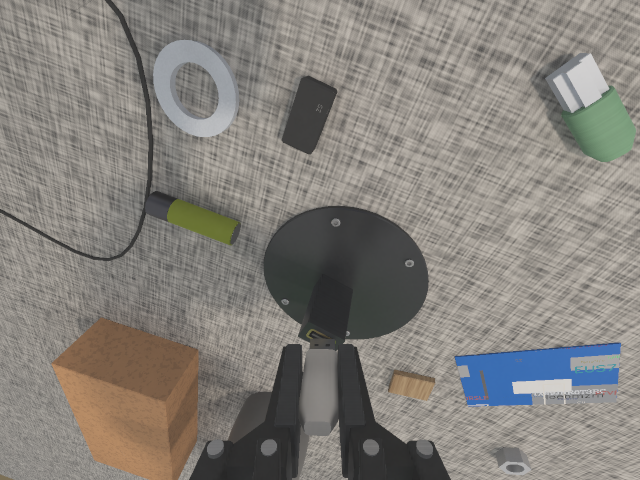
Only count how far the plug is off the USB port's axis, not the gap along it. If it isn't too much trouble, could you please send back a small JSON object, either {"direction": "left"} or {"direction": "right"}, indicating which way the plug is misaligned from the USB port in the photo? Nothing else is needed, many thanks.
{"direction": "right"}
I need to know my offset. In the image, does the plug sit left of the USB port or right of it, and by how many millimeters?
Right of it, 1.2 mm
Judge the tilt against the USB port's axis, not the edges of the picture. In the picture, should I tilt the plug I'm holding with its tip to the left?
No
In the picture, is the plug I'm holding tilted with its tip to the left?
Yes
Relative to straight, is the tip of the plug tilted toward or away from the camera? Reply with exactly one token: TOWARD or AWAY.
AWAY
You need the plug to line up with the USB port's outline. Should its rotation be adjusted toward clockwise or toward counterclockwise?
It should be adjusted toward clockwise.
